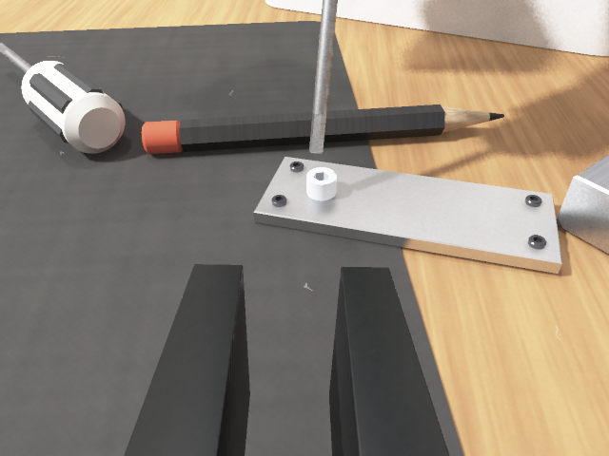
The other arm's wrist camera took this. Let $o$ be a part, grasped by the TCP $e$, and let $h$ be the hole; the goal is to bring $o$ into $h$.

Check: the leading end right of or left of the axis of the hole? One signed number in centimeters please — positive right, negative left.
-0.16
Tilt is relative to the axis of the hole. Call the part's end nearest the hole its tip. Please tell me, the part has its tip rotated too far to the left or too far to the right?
Too far to the left.
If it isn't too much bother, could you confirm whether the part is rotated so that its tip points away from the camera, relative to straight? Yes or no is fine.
No
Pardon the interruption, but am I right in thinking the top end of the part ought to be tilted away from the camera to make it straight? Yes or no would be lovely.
No
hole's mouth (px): [321, 175]
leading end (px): [315, 152]
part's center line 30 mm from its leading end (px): [327, 30]
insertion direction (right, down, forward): [0.02, 0.76, 0.65]
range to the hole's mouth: 14.1 cm
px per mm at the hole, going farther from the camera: 2.1
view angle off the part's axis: 82°
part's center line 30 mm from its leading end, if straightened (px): [315, 38]
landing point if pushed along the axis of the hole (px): [315, 175]
